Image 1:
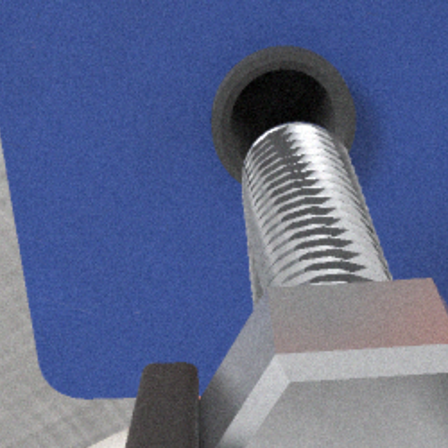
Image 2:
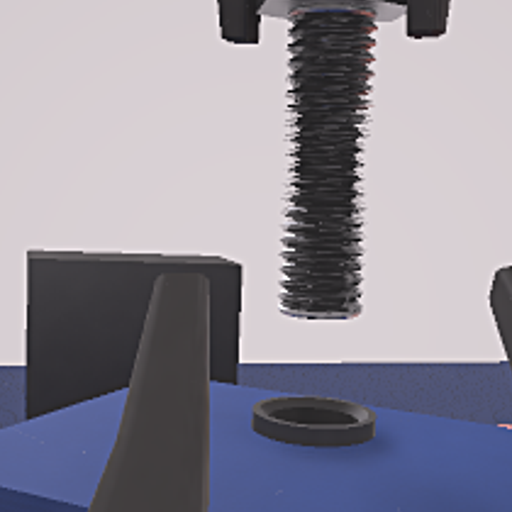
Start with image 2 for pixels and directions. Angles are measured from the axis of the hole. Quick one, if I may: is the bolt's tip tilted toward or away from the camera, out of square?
Away

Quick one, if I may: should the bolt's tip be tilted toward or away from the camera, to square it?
Toward

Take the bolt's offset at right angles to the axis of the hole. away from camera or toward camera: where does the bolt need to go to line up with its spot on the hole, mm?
away from camera, 0.9 mm
